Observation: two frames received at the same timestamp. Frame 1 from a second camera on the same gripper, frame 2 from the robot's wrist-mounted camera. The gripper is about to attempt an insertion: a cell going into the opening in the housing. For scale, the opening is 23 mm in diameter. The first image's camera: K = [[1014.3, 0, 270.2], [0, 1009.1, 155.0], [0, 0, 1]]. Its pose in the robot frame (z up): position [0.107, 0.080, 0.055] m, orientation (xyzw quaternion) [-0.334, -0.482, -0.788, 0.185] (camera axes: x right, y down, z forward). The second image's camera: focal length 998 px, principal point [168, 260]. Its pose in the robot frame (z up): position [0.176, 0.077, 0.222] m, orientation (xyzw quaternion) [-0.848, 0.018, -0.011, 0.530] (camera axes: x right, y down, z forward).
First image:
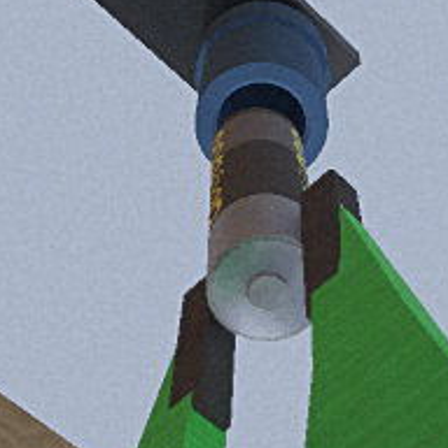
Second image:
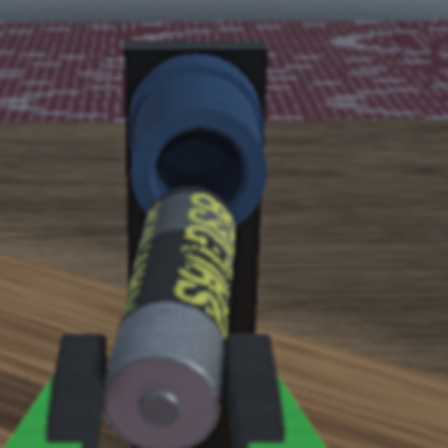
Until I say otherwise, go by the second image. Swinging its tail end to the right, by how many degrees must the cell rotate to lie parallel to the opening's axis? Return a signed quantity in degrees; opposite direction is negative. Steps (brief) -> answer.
Tip at [190, 226]
50 mm back along its center line: [170, 343]
If it were straight, that would be at [195, 334]
The difference has a component of 25.9 px to the left
At about 5.23 px/mm, that's 25.9 / 5.23 = 5.0 mm
Its tail end leans asin(5.0 / 50) = 6° that way, so its tip points to the right
Answer: +6
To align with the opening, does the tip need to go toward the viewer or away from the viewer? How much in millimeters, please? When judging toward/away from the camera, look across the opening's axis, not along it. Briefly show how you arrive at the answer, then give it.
The second image: tip at [190, 226], opening at [199, 174]
The first image: tip at [257, 149], opening at [261, 125]
Let g be the gap along the axis, d the offset away from the second image's camera, and s the offset to the right in the second image
s ≈ -2.9 mm
In the second image it looks 12.0 mm out along the axis: 0.36 g + 0.93 d + 0.01 s = 12.0
In the first image it looks 5.8 mm out along the axis: 0.41 g - 0.58 d + 0.7 s = 5.8
Solving: g = 24.2 mm, d = 3.6 mm
Answer: Toward, 3.6 mm
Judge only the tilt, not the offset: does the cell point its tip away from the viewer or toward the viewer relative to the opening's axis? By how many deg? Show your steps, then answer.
If it were straight, the cell would be seen about 24° from end-on
It's seen about 27° from end-on
Its tail end leans 27 - 24 = 3° away from the viewer, so its tip points toward the viewer
Answer: Toward, 3 degrees
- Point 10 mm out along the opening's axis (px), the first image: [261, 141]
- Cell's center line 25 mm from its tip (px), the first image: [260, 189]
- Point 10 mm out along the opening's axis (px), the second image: [200, 189]
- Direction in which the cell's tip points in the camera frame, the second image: [0.10, -0.47, 0.88]
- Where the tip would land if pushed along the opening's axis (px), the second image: [188, 188]
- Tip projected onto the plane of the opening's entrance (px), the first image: [258, 109]
